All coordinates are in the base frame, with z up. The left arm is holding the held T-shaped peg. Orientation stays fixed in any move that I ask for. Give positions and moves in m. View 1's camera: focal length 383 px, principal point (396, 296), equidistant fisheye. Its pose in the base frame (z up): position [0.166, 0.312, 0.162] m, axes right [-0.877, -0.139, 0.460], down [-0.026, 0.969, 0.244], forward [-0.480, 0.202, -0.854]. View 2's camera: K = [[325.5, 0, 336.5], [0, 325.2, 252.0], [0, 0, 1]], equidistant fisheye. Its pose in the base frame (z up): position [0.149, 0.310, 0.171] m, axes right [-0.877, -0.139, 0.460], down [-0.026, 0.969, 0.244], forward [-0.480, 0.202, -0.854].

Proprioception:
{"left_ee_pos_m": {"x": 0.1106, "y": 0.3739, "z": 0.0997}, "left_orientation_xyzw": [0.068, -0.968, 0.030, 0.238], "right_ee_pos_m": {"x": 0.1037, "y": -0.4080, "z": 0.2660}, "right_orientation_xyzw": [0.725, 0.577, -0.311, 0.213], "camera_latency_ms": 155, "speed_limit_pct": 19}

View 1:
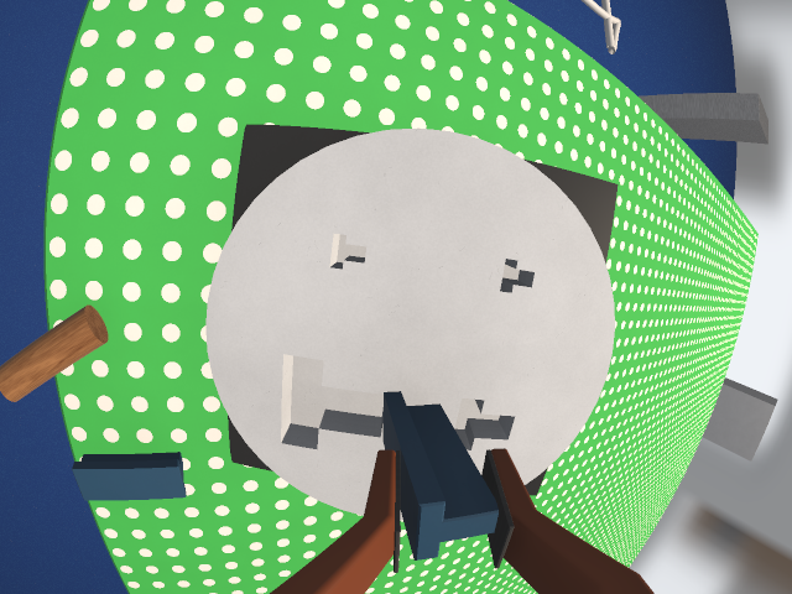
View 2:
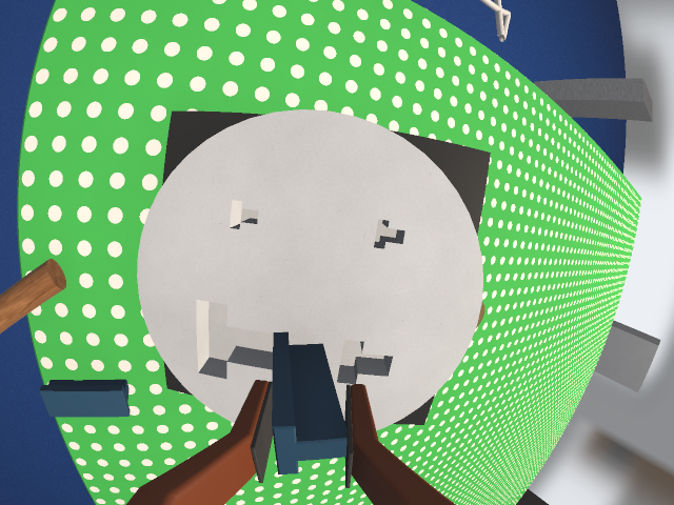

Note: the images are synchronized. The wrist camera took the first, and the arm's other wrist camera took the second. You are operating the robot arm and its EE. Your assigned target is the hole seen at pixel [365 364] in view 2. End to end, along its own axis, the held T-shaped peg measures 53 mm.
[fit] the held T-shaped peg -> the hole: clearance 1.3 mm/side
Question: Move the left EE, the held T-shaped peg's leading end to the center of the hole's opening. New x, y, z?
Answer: {"x": 0.0826, "y": 0.3795, "z": 0.1070}
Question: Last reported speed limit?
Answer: 19%
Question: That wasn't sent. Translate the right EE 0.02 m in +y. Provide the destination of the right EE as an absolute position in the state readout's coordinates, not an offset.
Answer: {"x": 0.1037, "y": -0.3880, "z": 0.2660}
